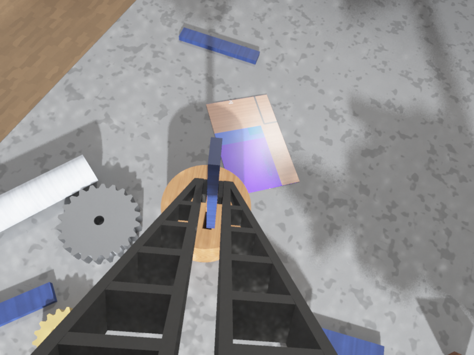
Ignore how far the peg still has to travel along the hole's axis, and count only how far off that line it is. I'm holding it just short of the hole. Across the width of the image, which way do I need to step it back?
To the left.
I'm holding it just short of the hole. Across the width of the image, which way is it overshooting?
To the right.
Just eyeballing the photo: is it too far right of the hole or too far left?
It's too far right.
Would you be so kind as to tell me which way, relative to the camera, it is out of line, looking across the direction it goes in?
Toward the camera
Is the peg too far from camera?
No
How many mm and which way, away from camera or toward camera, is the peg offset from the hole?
3.6 mm toward the camera.
